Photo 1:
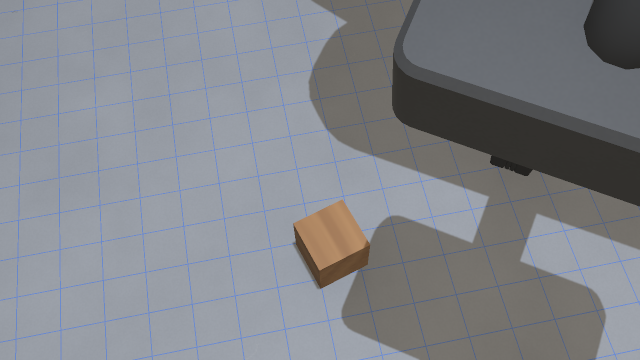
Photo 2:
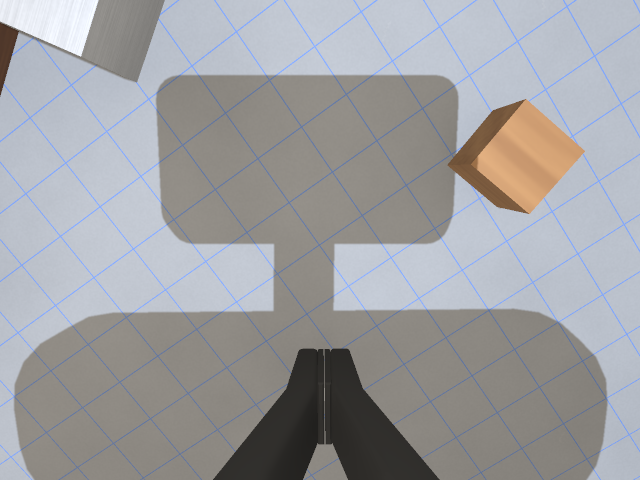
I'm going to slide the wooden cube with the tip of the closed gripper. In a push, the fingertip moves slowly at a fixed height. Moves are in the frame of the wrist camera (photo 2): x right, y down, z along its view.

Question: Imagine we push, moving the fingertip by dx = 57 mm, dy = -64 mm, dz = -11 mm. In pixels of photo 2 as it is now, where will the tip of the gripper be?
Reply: (526, 164)

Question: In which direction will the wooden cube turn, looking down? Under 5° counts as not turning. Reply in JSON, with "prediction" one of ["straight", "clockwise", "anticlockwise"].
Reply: {"prediction": "anticlockwise"}
